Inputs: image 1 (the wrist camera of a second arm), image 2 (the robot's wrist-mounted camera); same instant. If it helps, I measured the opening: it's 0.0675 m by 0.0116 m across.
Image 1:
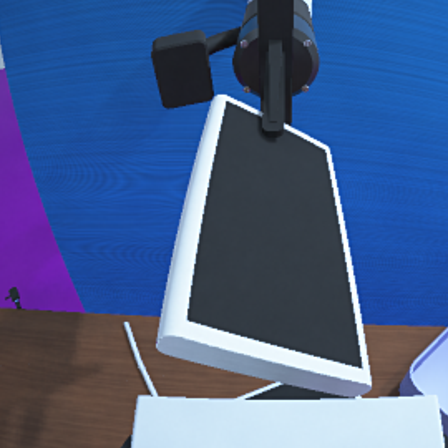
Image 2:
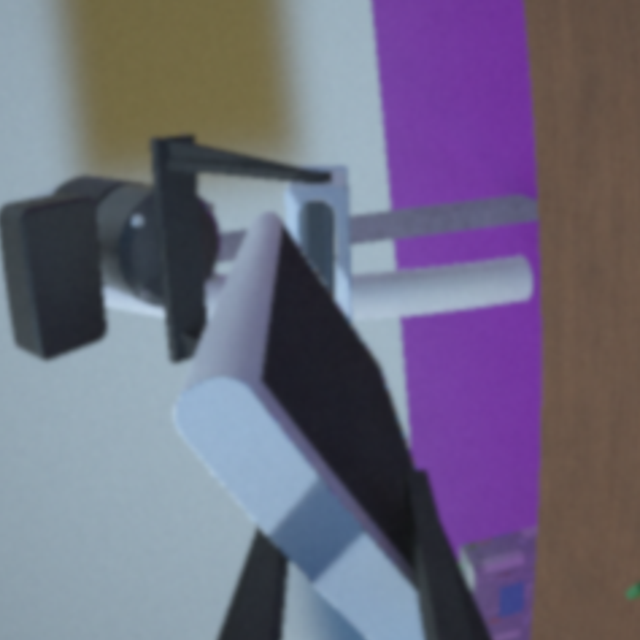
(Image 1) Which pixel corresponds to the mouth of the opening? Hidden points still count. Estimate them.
[287, 411]
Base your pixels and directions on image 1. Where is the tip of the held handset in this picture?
[275, 372]
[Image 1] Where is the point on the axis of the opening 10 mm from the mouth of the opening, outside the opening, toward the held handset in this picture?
[287, 376]
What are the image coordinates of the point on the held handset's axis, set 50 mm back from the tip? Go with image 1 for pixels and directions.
[273, 241]
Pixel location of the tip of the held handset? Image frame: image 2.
[318, 301]
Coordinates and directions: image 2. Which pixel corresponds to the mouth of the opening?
[319, 300]
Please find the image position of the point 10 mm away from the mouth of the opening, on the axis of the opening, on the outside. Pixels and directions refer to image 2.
[318, 310]
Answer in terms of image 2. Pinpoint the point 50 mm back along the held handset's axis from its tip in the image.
[325, 358]
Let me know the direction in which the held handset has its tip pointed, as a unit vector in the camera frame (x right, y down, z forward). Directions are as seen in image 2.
[-0.09, -0.20, 0.98]
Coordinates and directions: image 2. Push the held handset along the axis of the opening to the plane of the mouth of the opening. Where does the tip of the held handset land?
[319, 291]
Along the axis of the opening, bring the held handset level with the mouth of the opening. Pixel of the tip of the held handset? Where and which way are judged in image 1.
[275, 411]
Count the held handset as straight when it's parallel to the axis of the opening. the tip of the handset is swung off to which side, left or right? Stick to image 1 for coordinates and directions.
right
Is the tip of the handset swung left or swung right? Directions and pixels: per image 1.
It's swung right.
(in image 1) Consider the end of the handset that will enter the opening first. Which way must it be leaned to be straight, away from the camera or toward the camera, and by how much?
Away from the camera, 4°
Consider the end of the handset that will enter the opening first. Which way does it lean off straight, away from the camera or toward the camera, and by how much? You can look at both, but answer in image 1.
Toward the camera, 4°
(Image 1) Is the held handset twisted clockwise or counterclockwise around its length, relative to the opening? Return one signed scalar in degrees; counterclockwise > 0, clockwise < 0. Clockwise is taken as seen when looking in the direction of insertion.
31
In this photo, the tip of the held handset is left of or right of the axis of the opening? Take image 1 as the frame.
left
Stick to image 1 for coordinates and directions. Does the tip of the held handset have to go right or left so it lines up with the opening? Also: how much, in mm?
right, 3 mm
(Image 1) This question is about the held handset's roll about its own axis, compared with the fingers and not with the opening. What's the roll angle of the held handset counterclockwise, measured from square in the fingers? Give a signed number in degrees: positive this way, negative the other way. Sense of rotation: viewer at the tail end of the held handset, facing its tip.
32
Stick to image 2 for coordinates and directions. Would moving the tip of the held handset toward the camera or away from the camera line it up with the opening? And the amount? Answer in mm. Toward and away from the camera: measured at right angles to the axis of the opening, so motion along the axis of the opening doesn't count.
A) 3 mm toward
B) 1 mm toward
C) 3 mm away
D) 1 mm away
C
